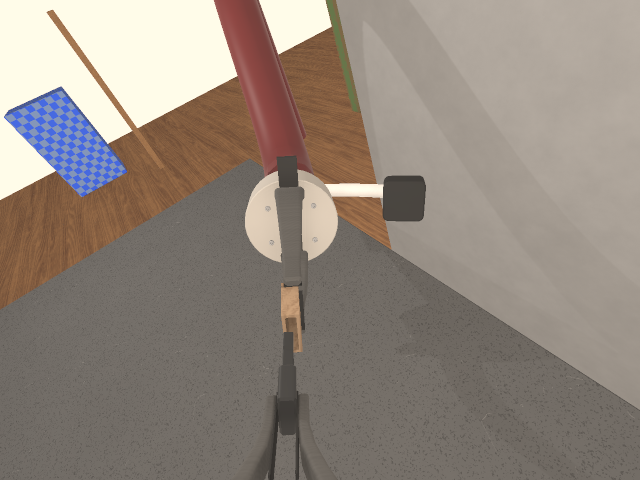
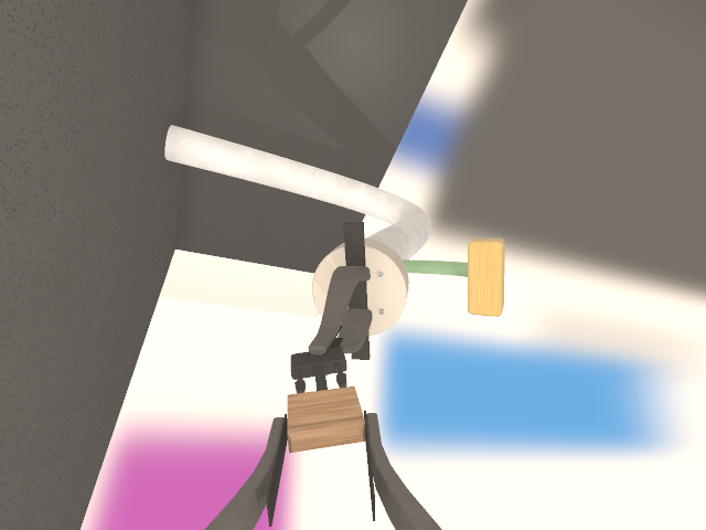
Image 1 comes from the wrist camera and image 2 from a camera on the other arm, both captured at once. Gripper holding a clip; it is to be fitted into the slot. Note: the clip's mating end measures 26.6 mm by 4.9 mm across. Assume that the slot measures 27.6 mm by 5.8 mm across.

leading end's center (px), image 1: (288, 347)
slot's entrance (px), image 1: (292, 334)
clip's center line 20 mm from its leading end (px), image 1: (288, 382)
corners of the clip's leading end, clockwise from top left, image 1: (283, 332), (293, 331), (293, 361), (284, 361)
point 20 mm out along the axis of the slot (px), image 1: (293, 367)
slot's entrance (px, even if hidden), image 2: (321, 399)
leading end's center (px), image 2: (322, 391)
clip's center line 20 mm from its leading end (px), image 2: (319, 370)
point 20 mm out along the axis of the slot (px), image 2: (318, 375)
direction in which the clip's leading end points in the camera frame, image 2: [0.16, 0.24, -0.96]
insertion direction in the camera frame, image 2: [0.17, 0.27, -0.95]
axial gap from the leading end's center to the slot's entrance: 8.6 mm
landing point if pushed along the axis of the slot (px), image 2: (324, 402)
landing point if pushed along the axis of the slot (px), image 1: (288, 333)

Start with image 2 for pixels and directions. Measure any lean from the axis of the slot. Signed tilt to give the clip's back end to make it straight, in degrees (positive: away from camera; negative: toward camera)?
-1.8°

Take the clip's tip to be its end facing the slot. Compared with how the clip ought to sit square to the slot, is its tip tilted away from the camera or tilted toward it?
Toward it

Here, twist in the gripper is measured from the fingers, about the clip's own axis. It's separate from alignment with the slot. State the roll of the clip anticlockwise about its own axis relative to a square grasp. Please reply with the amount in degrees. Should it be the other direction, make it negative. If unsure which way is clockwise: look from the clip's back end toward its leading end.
-1.7

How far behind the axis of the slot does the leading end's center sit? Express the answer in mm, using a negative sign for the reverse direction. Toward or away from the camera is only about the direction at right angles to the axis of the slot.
2.1

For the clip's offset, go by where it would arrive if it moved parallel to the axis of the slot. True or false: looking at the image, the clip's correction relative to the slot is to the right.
False

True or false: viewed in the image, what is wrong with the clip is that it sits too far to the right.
True

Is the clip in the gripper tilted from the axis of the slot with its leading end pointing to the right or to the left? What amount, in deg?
0.4° left

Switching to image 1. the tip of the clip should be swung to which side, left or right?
left

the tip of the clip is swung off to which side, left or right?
right
